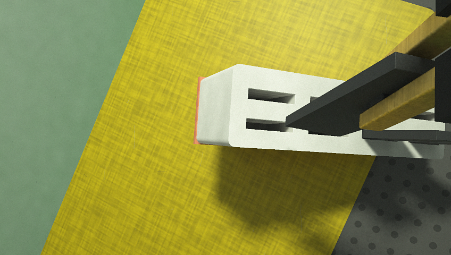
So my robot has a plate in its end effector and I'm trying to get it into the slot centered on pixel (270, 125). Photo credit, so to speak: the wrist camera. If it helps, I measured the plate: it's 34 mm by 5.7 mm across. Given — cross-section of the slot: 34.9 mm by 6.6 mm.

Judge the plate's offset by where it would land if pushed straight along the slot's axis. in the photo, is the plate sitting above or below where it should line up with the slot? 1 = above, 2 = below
2
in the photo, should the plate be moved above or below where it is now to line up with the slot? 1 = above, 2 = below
1
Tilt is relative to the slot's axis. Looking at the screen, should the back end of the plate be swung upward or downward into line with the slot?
downward
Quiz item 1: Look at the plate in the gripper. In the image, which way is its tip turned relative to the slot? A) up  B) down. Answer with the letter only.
B
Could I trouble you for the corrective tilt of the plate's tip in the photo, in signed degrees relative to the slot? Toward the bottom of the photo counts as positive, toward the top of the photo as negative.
-10°
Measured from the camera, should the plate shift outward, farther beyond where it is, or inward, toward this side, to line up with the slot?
Inward
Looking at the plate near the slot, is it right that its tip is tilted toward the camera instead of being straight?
No
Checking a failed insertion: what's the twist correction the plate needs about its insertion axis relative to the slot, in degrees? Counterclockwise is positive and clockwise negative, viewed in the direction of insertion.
7°
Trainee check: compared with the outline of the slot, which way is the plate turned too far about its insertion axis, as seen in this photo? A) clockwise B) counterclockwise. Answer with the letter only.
A
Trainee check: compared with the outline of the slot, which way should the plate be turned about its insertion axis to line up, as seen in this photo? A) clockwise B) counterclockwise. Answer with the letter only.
B
